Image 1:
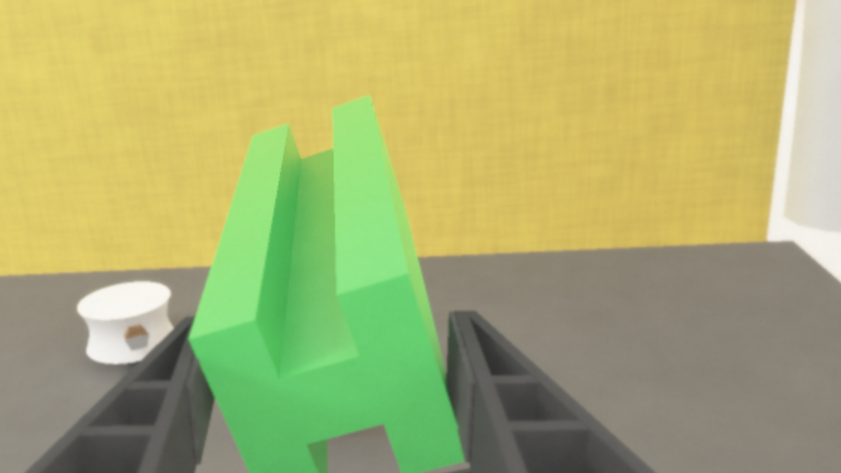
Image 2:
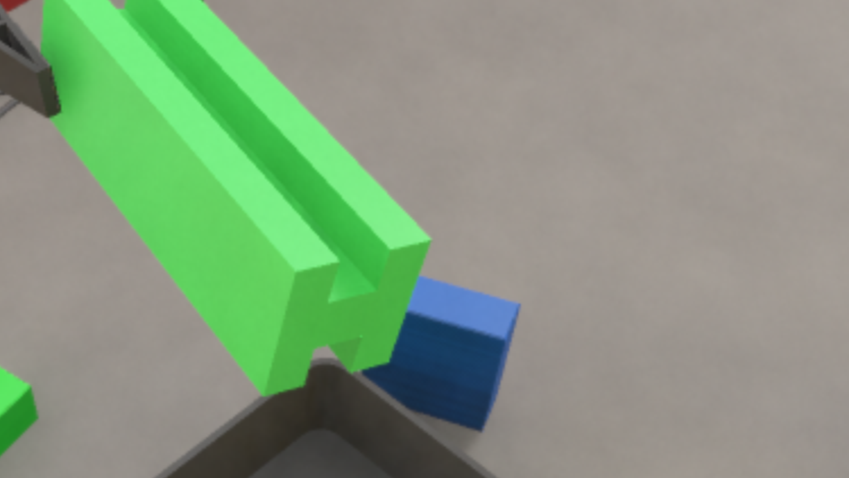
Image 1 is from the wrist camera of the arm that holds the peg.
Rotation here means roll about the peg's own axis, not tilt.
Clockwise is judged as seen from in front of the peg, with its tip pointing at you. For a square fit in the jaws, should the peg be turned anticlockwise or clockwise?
anticlockwise

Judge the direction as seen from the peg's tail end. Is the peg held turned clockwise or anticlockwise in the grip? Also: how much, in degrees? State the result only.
anticlockwise, 17.0°
